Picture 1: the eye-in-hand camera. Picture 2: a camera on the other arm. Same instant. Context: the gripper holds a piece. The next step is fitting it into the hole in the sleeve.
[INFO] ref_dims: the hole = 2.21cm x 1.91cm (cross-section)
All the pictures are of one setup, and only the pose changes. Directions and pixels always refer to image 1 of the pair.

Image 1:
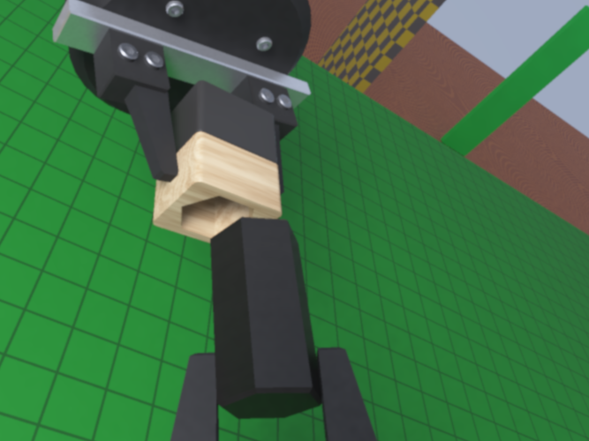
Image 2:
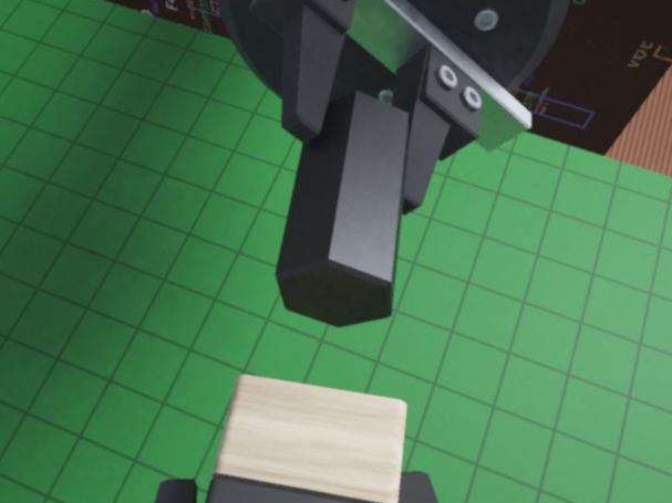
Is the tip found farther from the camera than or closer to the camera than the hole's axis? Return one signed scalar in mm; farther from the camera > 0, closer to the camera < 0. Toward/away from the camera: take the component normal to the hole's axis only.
-13

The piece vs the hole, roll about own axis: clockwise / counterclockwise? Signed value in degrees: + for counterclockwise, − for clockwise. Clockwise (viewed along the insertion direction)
23

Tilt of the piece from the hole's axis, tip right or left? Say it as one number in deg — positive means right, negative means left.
-3

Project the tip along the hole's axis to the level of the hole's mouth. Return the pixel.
[252, 189]

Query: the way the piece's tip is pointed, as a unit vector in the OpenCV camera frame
[-0.07, -0.80, 0.60]

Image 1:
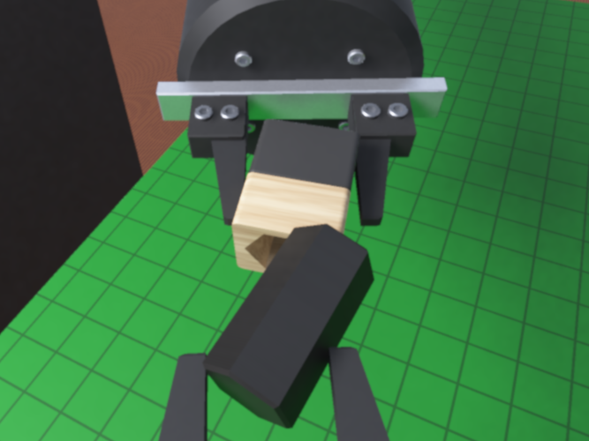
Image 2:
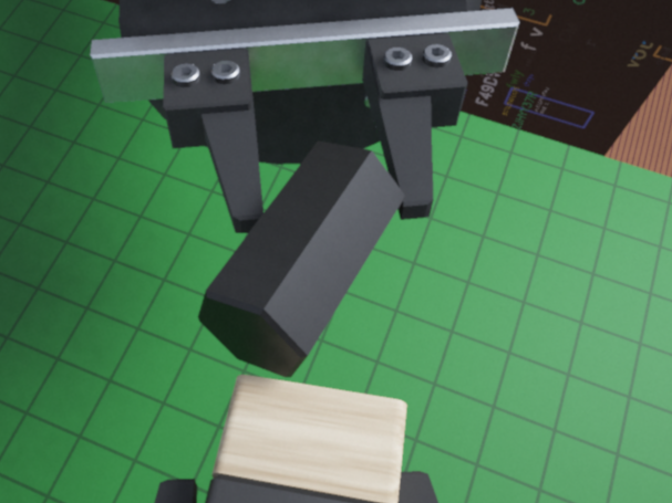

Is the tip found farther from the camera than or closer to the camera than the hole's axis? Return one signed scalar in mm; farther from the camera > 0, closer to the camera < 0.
-17

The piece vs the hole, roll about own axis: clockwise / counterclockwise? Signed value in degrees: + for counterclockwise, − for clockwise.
-13

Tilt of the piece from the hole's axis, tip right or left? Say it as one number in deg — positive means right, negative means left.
19

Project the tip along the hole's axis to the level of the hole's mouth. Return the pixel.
[338, 234]

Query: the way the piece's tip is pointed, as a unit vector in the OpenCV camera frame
[0.55, -0.70, 0.46]

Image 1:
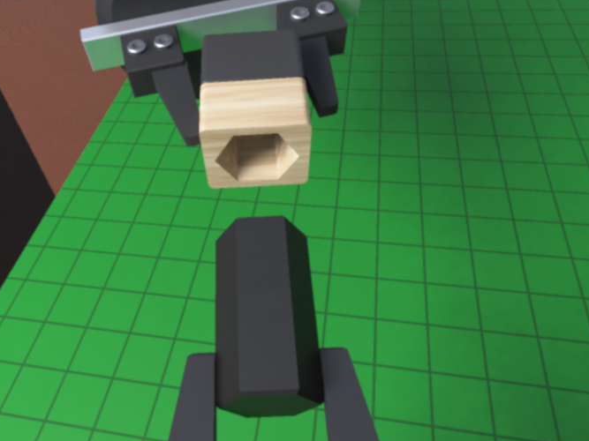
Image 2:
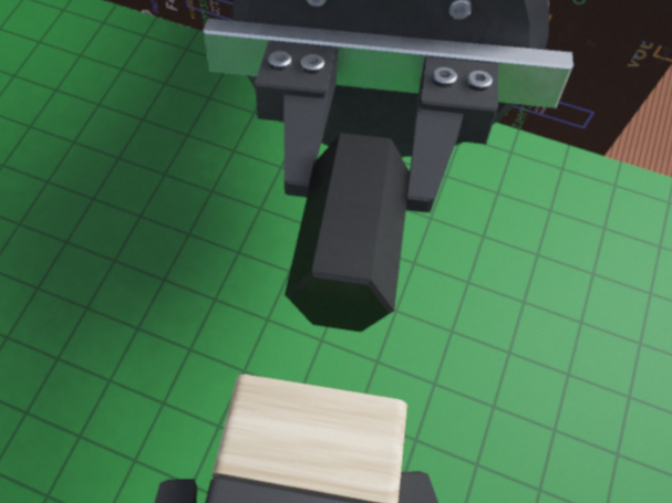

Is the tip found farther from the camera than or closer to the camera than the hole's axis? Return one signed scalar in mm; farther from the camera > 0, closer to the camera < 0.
0

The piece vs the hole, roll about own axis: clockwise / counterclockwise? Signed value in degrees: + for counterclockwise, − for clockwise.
0

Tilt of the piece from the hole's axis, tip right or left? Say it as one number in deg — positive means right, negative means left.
0

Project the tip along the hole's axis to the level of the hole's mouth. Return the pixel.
[256, 158]

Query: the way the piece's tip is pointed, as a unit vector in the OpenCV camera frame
[-0.02, -0.82, 0.58]
